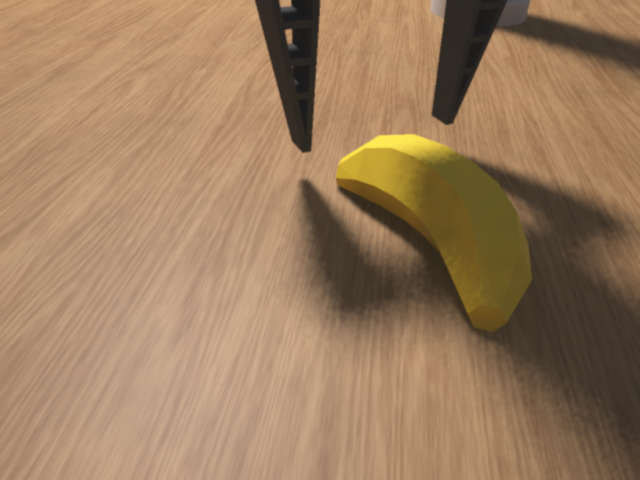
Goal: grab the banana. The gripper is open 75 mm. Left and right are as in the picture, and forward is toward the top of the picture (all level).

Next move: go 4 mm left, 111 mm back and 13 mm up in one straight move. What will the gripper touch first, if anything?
The banana
